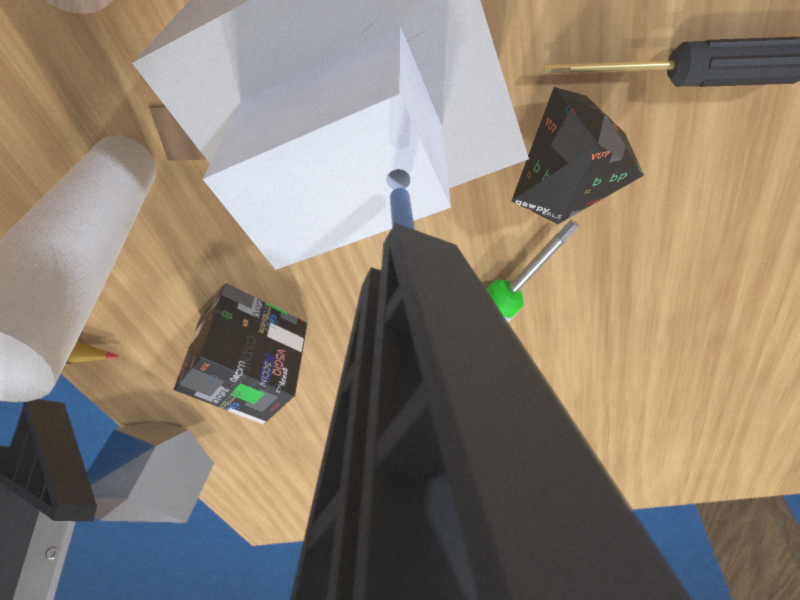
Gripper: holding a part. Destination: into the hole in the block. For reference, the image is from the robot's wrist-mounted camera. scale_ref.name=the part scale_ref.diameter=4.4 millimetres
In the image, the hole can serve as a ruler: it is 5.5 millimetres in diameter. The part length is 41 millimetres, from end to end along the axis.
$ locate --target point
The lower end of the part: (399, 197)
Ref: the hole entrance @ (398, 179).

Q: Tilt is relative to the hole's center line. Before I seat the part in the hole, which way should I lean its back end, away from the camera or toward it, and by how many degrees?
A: Away from the camera, by 8 degrees.

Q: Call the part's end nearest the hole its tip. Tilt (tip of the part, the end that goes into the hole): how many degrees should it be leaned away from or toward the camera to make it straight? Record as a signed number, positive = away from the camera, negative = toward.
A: -8°

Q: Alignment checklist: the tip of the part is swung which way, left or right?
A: left

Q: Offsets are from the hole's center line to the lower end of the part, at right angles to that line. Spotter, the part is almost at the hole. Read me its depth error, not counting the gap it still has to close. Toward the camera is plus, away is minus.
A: -0.7 mm

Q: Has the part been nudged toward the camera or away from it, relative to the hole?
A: Away from it

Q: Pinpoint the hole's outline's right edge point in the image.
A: (410, 180)

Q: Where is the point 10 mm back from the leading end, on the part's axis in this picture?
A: (402, 219)

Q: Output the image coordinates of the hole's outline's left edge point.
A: (386, 179)

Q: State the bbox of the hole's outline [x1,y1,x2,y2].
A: [386, 169, 410, 190]

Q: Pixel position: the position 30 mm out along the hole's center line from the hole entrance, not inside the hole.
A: (397, 268)

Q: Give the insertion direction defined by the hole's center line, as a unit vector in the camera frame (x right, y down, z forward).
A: [0.00, -0.70, 0.71]

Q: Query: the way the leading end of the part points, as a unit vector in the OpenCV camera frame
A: [-0.05, -0.60, 0.80]

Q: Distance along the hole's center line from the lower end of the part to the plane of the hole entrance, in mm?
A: 5.7 mm

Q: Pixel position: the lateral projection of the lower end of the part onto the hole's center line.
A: (398, 194)

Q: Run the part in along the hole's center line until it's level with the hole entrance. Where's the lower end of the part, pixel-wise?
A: (399, 182)

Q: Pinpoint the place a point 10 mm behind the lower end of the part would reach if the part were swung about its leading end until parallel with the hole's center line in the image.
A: (399, 225)

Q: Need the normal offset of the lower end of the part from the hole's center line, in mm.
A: 0.8
